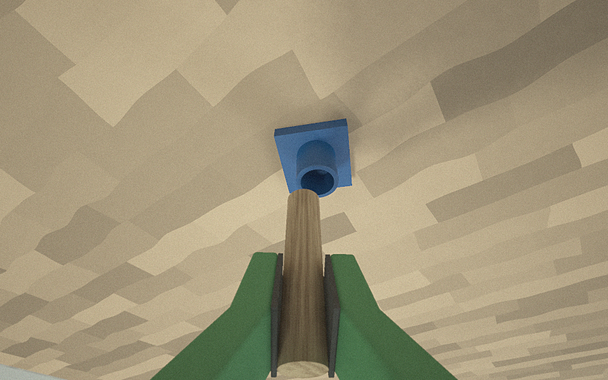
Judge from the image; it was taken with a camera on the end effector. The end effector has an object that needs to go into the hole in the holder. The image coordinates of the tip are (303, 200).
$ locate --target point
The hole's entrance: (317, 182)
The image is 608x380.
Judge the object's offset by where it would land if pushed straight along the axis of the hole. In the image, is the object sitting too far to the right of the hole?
No
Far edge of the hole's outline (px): (317, 195)
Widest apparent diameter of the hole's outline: 34 px
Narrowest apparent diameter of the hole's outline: 26 px
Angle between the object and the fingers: 24°
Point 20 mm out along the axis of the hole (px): (318, 213)
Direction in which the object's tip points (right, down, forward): [0.00, -0.68, 0.74]
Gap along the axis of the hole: 11.7 mm
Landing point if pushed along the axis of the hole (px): (303, 183)
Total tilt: 0°
